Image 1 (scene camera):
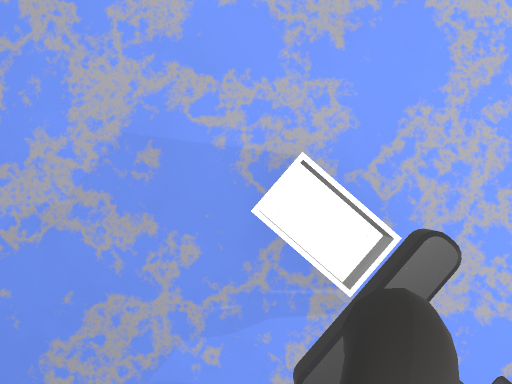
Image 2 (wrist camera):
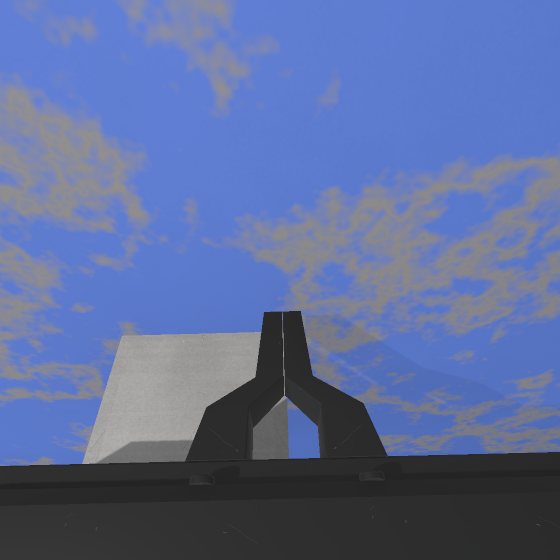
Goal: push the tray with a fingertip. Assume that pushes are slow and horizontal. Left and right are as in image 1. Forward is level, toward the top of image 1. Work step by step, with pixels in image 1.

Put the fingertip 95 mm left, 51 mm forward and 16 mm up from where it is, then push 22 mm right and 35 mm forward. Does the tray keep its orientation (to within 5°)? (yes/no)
Center of mass: (322, 223)
Path: (242, 241) to (269, 197)
Looking along the push, its line passes 46 mm left of the center of mass.
Pushing on the left turns it clockwise.
Answer: no
